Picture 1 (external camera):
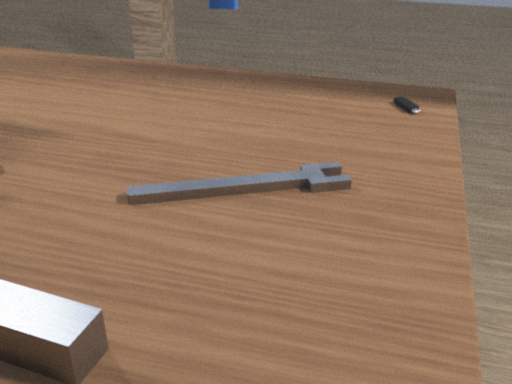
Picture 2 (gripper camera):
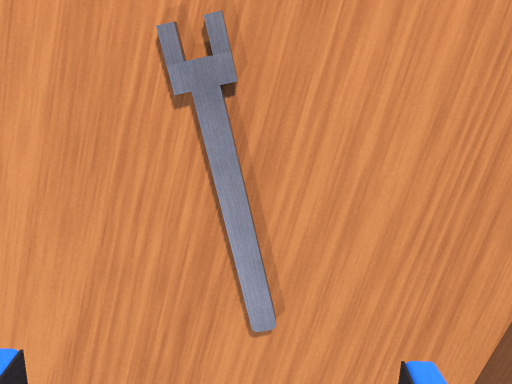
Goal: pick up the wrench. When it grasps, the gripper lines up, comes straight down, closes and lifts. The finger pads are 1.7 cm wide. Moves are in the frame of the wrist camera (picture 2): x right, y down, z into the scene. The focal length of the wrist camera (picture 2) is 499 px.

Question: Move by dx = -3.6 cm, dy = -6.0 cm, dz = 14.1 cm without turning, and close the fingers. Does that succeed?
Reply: Yes.

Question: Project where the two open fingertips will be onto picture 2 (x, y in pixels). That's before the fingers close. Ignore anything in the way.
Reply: (79, 169) and (256, 174)
